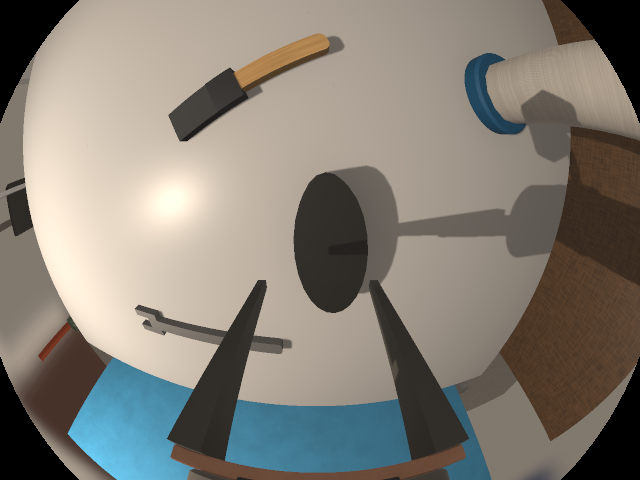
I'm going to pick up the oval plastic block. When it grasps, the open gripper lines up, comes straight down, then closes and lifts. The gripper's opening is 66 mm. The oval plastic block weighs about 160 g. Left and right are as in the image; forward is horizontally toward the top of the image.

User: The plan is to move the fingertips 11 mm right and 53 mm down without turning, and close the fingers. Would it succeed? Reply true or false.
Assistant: true
